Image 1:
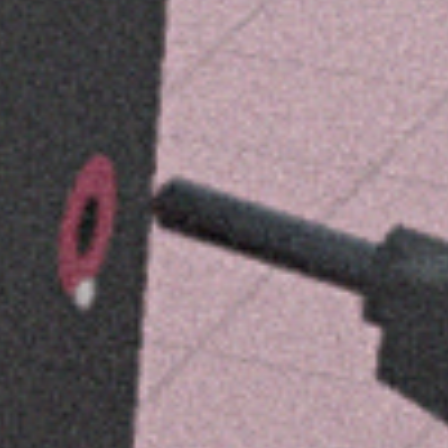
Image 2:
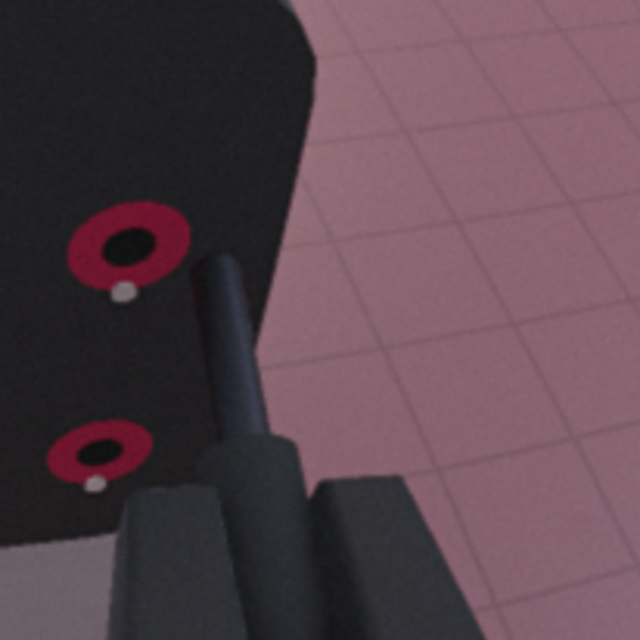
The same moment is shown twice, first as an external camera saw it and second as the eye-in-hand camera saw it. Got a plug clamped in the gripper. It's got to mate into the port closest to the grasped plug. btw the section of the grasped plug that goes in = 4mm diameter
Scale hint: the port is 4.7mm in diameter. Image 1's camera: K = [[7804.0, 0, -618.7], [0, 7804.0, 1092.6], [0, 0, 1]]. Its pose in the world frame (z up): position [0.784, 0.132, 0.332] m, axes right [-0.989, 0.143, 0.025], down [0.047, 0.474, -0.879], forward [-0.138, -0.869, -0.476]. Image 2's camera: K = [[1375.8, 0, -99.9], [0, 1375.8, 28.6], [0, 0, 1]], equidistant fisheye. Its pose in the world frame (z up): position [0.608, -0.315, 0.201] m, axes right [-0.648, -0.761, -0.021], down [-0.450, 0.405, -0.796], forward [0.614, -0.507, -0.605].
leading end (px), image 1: [161, 200]
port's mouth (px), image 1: [87, 225]
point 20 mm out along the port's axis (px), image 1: [348, 279]
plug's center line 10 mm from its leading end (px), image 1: [284, 241]
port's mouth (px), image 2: [129, 247]
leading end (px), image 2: [212, 264]
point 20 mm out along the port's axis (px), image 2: [187, 448]
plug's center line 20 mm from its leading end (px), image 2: [252, 484]
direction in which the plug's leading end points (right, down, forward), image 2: [0.00, -0.67, 0.74]
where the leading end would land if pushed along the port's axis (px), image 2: [202, 235]
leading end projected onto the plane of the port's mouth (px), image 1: [119, 191]

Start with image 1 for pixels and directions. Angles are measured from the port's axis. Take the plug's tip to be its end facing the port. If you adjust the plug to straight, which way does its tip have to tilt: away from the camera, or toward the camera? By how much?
Toward the camera, 3 degrees

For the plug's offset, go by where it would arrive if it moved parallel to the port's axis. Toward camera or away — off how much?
5 mm away from the camera.

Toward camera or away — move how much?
5 mm toward the camera.

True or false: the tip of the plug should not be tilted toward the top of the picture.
True

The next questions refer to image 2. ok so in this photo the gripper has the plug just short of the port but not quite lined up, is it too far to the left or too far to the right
too far to the right

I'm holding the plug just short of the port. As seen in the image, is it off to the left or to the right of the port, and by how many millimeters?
To the right, 6 mm
